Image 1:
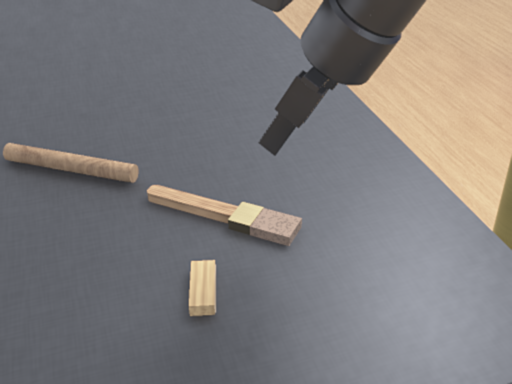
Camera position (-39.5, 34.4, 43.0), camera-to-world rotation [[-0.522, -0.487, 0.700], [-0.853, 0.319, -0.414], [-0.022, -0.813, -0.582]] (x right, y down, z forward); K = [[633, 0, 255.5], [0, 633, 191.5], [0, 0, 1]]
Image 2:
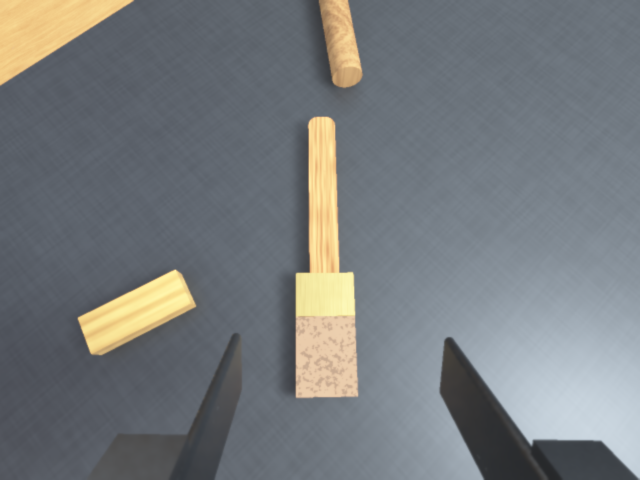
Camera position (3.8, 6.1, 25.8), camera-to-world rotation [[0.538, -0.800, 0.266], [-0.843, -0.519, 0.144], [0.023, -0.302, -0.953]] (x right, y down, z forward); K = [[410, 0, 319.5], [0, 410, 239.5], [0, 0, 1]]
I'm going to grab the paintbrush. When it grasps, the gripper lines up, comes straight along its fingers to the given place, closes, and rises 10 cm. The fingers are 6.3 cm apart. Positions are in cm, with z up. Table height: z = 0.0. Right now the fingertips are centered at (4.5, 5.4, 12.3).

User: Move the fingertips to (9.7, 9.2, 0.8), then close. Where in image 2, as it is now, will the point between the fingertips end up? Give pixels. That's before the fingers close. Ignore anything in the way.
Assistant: (320, 259)

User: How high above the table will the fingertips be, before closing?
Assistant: 0.8 cm

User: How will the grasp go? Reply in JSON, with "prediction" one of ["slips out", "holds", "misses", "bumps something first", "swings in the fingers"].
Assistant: {"prediction": "holds"}
